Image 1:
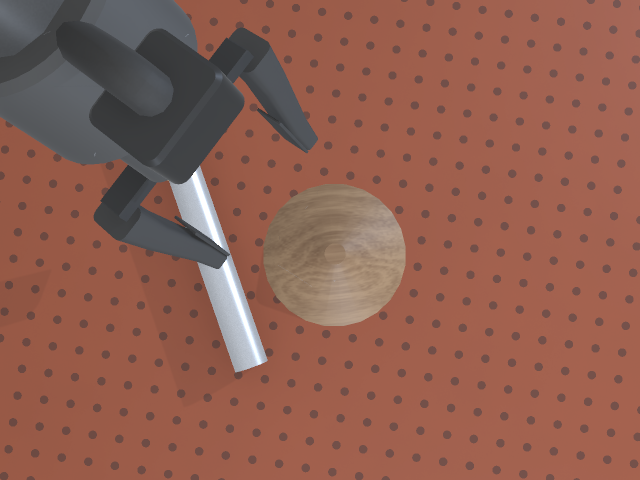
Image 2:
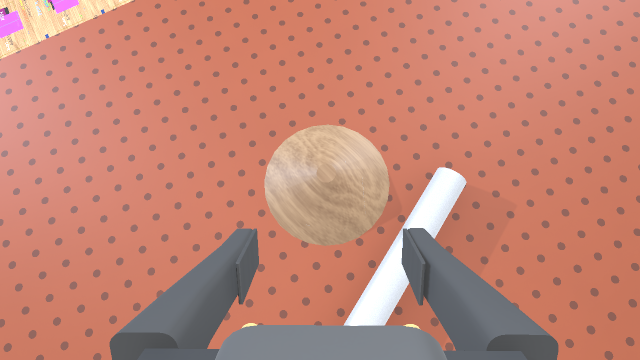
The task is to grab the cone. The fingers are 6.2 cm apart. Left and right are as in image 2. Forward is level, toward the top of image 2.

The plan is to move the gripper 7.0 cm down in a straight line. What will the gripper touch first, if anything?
The steel rod
